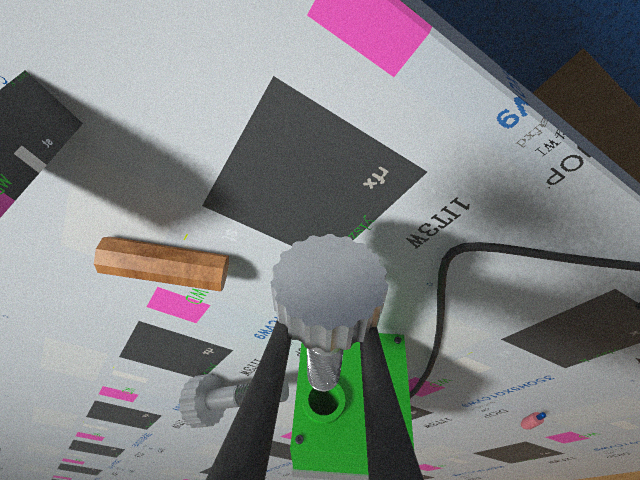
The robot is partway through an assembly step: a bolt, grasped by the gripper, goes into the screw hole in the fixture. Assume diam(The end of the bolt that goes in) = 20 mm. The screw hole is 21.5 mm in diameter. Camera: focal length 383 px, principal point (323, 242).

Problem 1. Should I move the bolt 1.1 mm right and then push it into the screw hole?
Yes. It's already straight, so go ahead.
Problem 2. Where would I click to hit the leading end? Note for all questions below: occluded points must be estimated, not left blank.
(323, 375)
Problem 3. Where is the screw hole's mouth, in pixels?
(323, 399)
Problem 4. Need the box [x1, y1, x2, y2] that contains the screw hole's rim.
[308, 383, 339, 415]
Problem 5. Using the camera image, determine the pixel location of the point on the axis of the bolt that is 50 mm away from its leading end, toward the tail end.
(326, 336)
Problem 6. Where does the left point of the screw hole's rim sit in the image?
(308, 398)
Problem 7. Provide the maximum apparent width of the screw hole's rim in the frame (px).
32 px
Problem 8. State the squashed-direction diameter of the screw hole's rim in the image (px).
31 px
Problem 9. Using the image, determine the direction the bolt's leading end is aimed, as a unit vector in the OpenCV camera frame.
[-0.02, 0.66, 0.75]
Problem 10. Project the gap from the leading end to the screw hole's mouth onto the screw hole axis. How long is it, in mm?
39.3 mm
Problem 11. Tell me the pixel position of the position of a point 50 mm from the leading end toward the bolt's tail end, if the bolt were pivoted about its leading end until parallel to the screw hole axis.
(326, 336)
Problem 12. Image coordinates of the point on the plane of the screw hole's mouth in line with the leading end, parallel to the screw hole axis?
(322, 398)
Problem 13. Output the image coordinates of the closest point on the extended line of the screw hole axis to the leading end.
(325, 376)
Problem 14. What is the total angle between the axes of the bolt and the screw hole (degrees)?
0 deg
